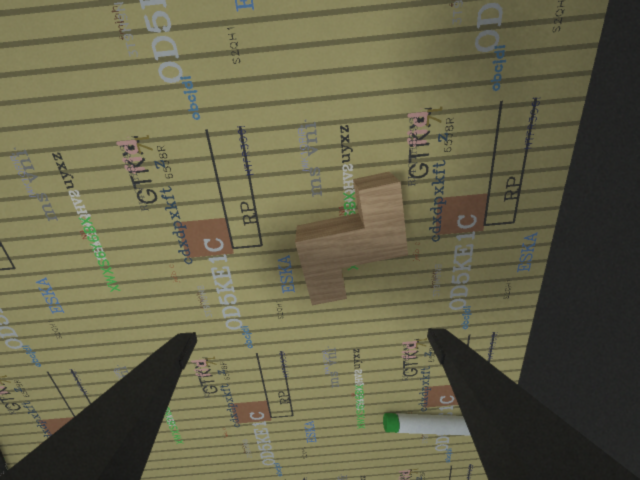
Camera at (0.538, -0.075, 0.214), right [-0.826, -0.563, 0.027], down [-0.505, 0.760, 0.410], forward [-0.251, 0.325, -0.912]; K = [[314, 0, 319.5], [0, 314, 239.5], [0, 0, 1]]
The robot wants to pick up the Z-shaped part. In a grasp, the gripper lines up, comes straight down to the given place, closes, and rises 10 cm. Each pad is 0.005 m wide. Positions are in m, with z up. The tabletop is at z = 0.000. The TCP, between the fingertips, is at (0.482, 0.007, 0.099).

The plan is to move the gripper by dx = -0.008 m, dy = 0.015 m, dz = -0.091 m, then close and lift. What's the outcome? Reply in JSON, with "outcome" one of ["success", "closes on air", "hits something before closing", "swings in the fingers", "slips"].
{"outcome": "success"}

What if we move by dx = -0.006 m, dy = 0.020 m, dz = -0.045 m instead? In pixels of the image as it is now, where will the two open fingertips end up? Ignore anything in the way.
(215, 311) and (388, 309)

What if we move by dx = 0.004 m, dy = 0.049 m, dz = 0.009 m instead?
(138, 413) and (360, 408)
